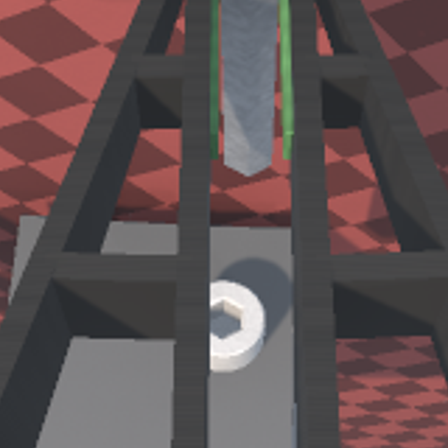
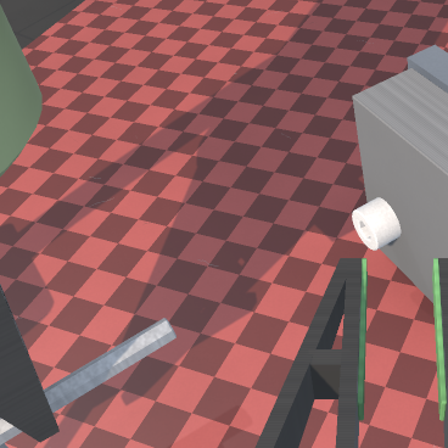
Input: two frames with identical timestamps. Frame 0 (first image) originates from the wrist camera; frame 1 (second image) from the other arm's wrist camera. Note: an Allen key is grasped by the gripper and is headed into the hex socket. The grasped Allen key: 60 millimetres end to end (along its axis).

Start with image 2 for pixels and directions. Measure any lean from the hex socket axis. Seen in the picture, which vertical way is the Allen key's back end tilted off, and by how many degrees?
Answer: Down, 2.1°

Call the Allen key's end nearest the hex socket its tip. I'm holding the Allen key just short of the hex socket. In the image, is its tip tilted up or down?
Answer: Up

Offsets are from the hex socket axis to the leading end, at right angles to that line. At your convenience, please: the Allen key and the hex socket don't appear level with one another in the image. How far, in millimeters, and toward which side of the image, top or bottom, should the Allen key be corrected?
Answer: Toward the bottom, 3 mm

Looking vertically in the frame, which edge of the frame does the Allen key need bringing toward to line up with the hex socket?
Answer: The bottom edge

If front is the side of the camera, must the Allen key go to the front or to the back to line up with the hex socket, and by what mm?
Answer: To the front, 2 mm.

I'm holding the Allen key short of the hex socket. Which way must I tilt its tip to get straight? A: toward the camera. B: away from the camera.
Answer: B

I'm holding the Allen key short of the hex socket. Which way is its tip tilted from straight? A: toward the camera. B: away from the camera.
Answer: A
